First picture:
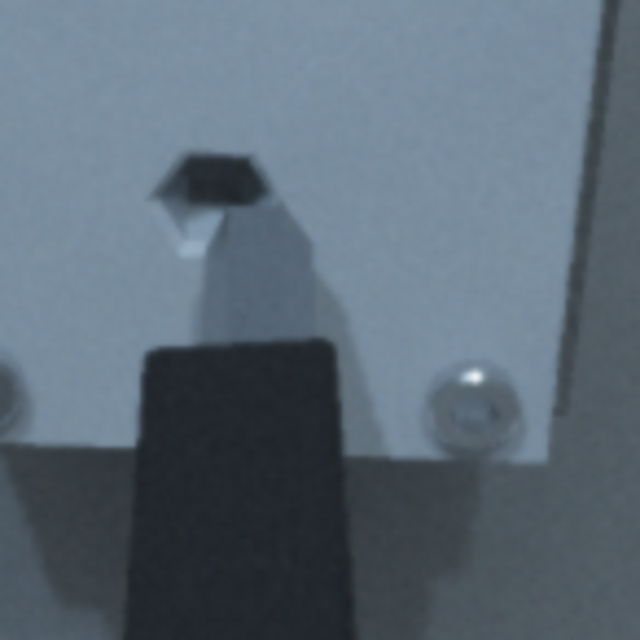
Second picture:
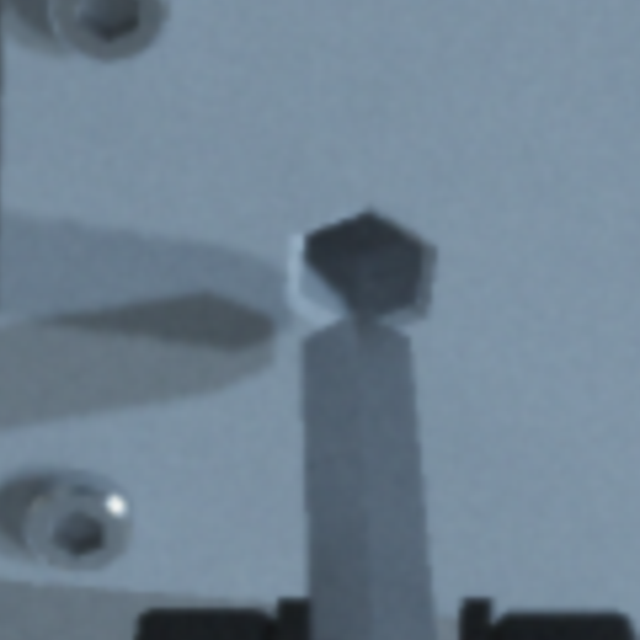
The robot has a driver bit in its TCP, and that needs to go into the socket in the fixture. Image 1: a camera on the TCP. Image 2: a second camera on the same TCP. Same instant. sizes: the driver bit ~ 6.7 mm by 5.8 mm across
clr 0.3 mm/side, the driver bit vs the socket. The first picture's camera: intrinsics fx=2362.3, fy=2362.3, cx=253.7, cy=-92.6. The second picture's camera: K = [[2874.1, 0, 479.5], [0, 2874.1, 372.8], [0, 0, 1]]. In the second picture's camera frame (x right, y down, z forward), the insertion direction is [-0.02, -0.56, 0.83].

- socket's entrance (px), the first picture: (216, 205)
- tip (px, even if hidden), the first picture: (259, 242)
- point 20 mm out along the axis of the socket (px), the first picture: (210, 400)
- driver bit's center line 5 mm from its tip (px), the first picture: (259, 286)
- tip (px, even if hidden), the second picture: (355, 360)
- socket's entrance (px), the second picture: (360, 276)
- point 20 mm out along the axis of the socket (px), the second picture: (356, 496)
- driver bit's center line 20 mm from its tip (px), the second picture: (369, 593)
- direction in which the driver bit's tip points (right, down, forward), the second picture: [-0.07, -0.56, 0.83]
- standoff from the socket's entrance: 4.1 mm
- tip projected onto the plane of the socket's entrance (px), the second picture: (356, 318)
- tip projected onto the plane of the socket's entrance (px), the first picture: (259, 206)
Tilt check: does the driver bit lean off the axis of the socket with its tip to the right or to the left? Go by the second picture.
left
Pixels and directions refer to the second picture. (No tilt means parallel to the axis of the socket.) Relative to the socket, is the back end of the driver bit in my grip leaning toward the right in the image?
Yes
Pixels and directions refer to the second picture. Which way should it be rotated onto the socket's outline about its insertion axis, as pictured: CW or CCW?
CW
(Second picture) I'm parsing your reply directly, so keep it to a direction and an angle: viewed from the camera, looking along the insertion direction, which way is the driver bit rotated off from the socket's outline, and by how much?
counterclockwise 7°
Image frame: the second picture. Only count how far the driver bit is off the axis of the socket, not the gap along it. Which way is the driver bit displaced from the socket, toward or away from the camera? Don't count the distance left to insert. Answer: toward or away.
away
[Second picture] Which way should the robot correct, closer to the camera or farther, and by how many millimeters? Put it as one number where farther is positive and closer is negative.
-2.7 mm
